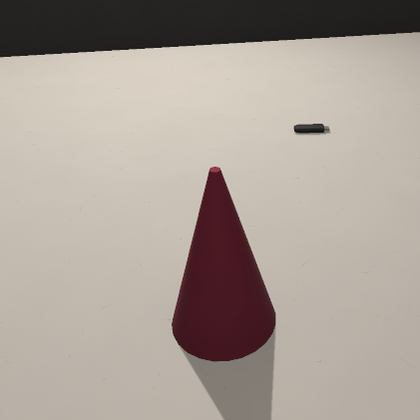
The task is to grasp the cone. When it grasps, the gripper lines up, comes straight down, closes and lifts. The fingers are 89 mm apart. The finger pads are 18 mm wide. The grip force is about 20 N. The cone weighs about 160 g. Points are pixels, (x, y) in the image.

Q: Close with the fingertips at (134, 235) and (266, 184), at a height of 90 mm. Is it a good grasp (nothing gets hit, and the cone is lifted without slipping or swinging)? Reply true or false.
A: true
